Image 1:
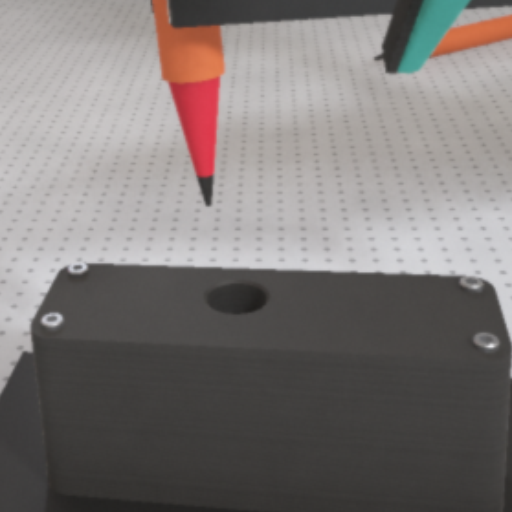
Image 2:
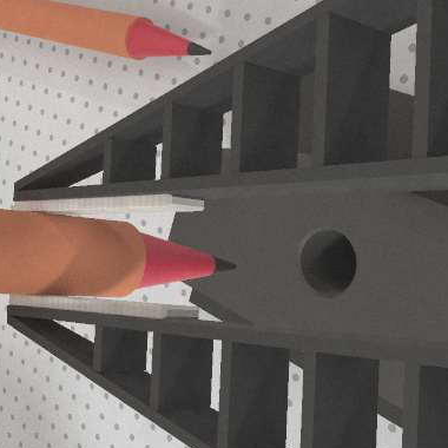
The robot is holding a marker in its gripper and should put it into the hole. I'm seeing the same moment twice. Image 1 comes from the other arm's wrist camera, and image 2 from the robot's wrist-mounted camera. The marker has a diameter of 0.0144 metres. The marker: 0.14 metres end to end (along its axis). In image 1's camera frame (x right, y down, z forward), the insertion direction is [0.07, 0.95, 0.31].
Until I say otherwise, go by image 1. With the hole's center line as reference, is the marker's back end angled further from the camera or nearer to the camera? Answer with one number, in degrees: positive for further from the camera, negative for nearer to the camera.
4
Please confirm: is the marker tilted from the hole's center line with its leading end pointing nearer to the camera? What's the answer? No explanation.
yes
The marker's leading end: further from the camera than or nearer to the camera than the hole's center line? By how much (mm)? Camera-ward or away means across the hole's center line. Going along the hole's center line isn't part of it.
nearer, 1.5 mm
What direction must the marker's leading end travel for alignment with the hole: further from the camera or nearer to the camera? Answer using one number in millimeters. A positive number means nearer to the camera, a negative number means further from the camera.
-1.5
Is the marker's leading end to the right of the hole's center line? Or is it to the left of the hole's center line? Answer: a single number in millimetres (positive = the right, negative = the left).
-5.6
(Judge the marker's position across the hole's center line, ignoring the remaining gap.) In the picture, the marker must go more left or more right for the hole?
More right
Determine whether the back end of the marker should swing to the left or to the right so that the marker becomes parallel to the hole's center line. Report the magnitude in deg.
right, 4°
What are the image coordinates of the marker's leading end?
(208, 205)
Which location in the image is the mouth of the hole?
(236, 296)
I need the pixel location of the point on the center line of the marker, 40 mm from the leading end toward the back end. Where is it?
(189, 38)
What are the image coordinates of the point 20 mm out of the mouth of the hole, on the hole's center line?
(233, 222)
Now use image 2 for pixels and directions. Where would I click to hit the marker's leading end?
(233, 266)
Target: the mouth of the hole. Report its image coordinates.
(326, 262)
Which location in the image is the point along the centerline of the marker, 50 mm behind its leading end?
(41, 254)
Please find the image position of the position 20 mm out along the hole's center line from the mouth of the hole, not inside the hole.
(271, 265)
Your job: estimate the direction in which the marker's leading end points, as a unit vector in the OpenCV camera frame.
[0.76, 0.07, 0.65]
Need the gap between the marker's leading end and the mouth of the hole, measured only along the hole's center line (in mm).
25.3 mm
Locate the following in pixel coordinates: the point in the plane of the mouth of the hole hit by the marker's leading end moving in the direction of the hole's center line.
(304, 262)
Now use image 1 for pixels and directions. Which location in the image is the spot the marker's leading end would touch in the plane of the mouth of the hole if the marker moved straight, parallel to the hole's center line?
(213, 300)
